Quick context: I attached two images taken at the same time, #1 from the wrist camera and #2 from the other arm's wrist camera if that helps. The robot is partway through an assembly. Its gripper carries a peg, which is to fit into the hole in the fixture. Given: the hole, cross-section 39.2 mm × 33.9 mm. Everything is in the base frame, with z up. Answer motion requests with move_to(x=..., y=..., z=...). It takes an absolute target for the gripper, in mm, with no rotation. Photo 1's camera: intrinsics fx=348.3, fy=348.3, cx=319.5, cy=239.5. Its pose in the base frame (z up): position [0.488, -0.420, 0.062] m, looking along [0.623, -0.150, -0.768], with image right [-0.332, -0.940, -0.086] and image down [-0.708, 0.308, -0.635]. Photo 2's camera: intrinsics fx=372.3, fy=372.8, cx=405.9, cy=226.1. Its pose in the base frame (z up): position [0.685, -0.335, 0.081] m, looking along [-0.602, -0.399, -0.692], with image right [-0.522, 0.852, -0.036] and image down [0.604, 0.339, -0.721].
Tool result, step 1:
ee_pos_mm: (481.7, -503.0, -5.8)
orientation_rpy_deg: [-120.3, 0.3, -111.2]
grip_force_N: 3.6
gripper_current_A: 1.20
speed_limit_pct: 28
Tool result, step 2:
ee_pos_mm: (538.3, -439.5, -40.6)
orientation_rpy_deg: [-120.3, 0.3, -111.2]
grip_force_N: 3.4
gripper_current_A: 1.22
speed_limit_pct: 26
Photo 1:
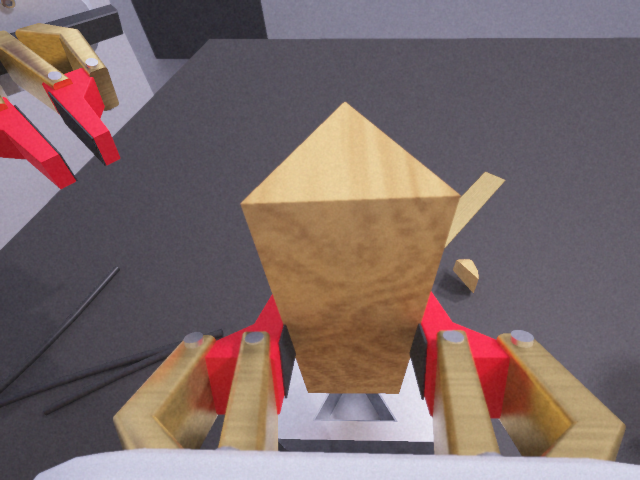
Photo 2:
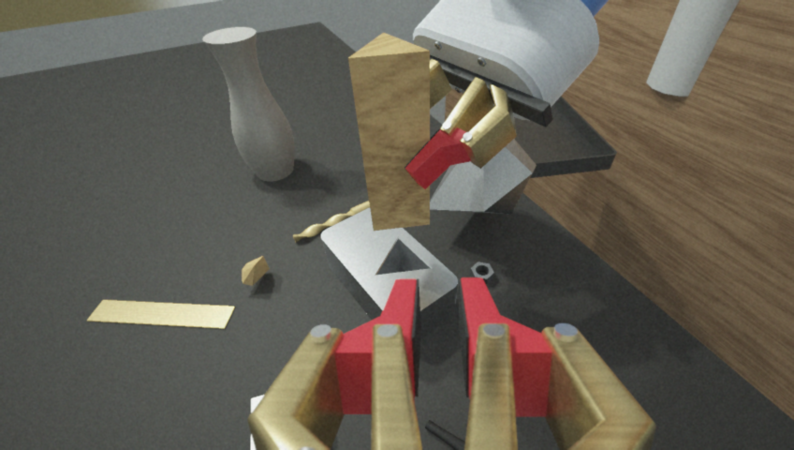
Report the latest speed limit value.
26%
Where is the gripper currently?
(538.3, -439.5, -40.6)
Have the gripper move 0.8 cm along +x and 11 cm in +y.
move_to(x=546.3, y=-329.5, z=-40.6)
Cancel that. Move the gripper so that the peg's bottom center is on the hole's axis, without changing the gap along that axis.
move_to(x=538.7, y=-439.9, z=-40.6)
